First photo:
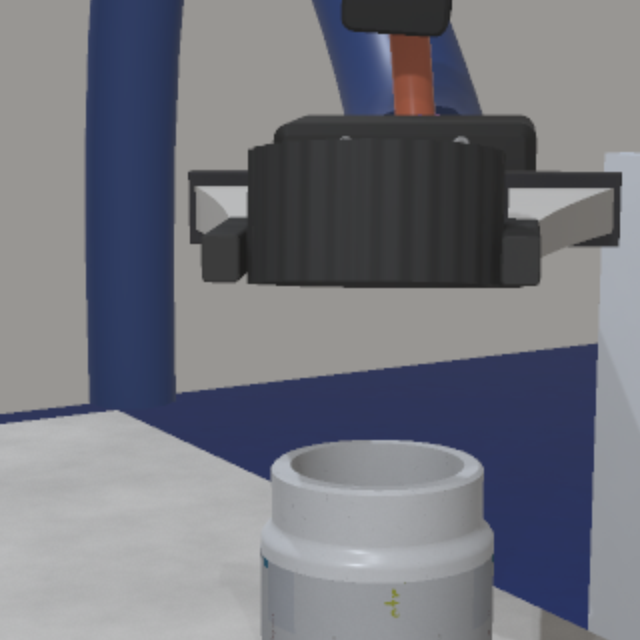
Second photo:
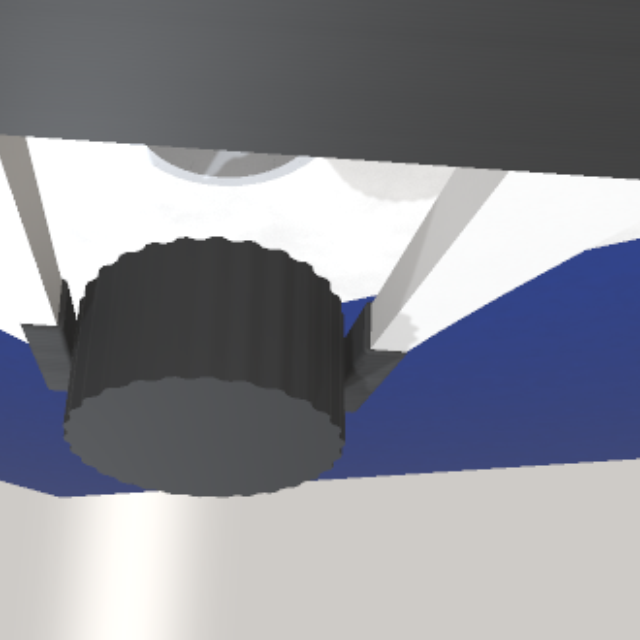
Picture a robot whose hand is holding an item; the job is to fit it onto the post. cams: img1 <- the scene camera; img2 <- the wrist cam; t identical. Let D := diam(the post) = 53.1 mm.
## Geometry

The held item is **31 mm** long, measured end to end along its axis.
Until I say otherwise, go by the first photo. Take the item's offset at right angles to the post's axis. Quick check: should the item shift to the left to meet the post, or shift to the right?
It should shift to the right.

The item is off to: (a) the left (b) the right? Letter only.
a

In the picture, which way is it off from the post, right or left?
left

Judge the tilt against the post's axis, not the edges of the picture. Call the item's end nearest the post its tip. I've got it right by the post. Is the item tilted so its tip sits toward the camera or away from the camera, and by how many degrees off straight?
Tip toward the camera, 10°

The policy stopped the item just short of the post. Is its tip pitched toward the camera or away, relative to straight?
Its tip is pitched toward the camera.

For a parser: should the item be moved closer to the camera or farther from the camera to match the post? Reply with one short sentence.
It should be moved farther from the camera.

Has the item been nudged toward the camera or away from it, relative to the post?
Toward it
